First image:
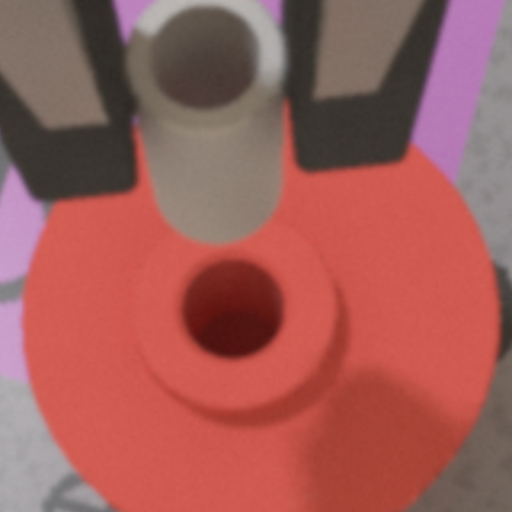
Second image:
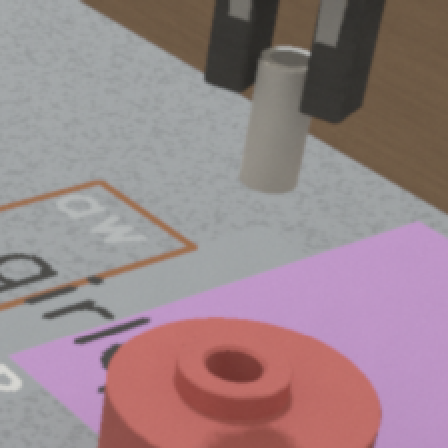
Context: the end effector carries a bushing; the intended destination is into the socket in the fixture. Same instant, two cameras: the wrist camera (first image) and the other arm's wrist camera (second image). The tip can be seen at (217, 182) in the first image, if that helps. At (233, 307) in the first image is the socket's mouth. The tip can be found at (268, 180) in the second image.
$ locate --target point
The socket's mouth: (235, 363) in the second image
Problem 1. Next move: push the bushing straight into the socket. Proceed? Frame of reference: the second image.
Yes. It's lined up and straight, so guide it straight in.
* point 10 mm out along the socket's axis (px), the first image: (231, 284)
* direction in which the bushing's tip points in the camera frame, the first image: [0.06, 0.17, 0.98]
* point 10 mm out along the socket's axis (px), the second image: (242, 325)
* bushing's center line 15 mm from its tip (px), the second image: (281, 110)
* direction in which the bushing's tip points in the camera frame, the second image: [-0.07, 0.78, 0.62]
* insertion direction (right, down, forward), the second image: [-0.08, 0.78, 0.62]
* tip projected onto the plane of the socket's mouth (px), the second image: (233, 363)
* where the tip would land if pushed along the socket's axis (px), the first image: (231, 308)
